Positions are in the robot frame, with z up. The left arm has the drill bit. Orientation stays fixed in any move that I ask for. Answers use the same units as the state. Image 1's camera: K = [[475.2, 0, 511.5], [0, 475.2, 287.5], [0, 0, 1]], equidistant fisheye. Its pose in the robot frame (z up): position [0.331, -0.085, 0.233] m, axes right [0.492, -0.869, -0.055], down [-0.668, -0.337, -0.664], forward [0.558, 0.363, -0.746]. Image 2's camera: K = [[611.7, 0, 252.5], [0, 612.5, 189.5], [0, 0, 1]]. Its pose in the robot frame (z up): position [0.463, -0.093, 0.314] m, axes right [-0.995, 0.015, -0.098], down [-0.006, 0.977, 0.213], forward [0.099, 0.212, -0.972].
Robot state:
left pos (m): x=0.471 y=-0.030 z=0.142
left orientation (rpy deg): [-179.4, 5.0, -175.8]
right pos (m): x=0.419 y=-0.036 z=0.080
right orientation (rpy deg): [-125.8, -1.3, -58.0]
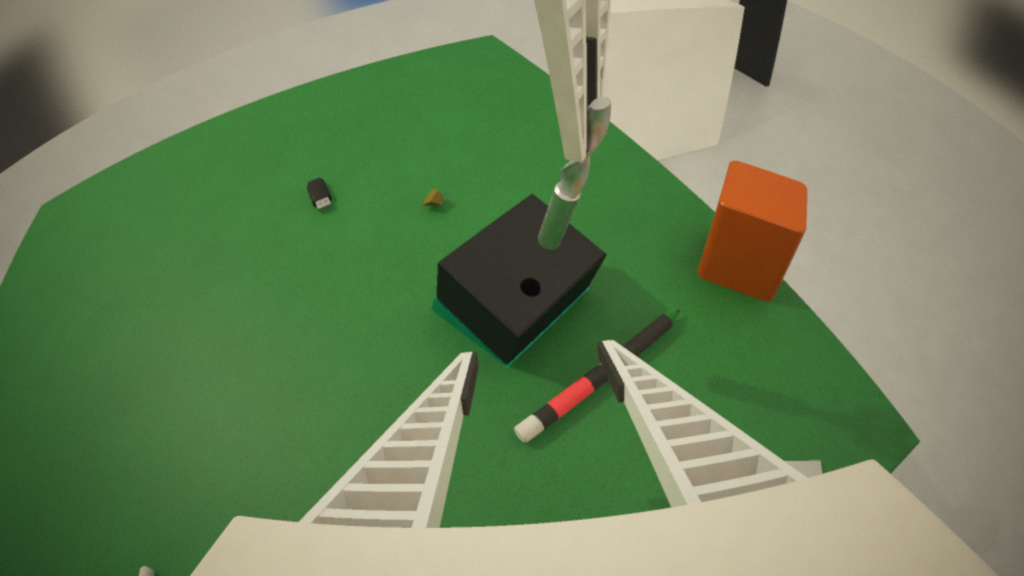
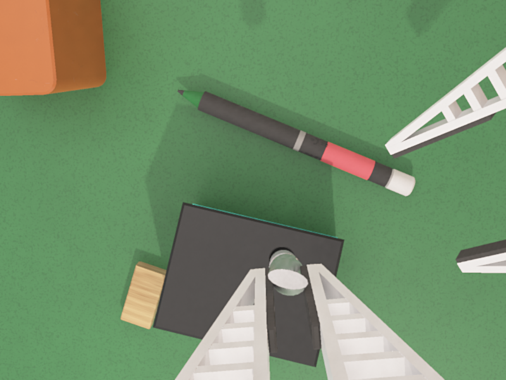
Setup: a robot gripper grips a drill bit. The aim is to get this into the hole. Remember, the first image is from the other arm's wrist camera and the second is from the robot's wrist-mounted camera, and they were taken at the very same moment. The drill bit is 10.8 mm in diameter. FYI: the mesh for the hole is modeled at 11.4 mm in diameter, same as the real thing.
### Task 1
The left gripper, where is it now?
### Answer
x=0.471 y=-0.030 z=0.142
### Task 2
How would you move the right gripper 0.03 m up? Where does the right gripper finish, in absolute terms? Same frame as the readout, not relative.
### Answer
x=0.419 y=-0.036 z=0.110
